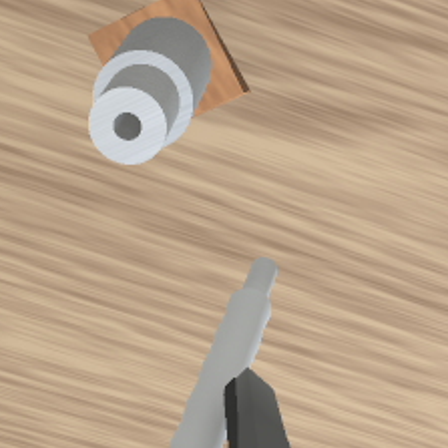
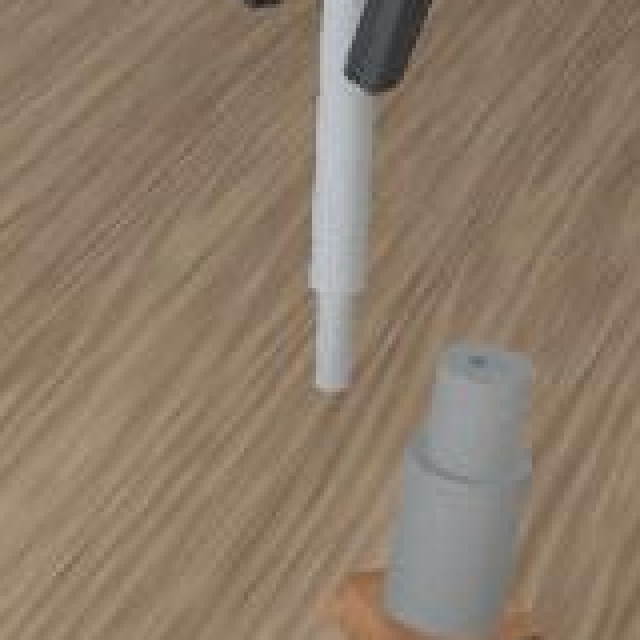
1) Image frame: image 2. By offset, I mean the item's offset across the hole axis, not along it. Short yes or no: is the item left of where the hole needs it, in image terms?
Yes
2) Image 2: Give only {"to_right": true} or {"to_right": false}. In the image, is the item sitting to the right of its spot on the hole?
{"to_right": false}
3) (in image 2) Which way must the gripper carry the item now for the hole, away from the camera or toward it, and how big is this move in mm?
Away from the camera, 21.7 mm.
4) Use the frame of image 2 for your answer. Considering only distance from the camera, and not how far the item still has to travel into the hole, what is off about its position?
It is too close to the camera
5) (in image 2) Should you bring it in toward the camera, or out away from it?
Out away from it
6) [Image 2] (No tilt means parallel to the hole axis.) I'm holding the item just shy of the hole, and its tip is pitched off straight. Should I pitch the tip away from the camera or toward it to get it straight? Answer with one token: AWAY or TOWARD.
AWAY
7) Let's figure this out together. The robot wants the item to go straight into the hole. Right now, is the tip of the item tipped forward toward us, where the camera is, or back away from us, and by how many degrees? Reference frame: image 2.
Forward toward us, 4.3 degrees.
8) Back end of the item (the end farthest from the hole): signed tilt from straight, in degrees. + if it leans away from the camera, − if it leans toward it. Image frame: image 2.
4.3°
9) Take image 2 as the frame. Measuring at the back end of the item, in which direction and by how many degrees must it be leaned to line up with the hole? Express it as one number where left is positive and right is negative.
-5.0°
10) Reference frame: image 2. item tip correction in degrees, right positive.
-5.0
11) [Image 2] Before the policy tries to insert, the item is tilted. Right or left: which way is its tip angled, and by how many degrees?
Right, 5.0 degrees
